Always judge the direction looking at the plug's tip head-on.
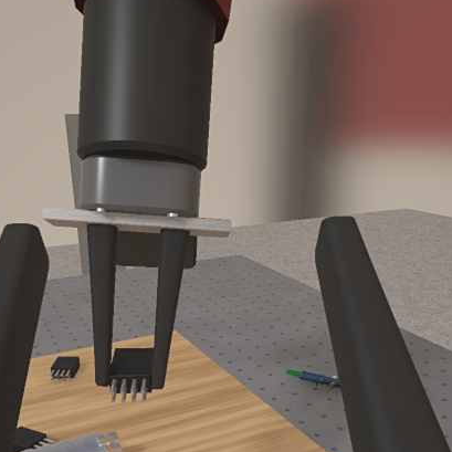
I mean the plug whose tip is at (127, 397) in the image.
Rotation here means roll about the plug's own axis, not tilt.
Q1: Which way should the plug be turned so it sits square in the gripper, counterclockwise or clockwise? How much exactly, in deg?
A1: 5 degrees clockwise
